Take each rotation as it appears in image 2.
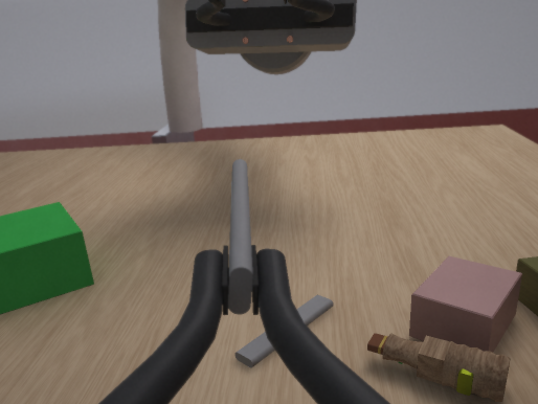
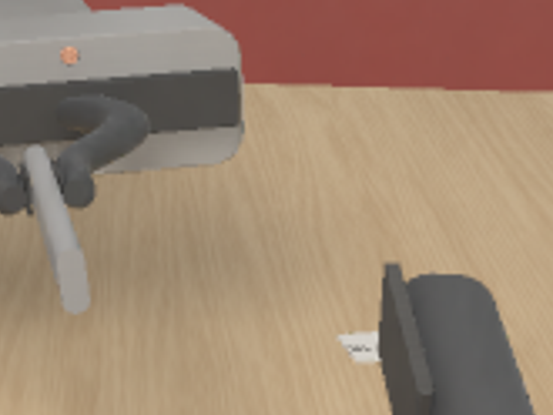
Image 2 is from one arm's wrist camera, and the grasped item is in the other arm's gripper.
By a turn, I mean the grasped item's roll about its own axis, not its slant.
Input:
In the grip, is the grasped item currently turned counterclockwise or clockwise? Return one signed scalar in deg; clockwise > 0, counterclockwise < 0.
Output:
-4.0

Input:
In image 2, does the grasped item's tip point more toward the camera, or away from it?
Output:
Toward

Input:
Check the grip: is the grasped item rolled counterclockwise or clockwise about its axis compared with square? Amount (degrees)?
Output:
Counterclockwise, 4.0°
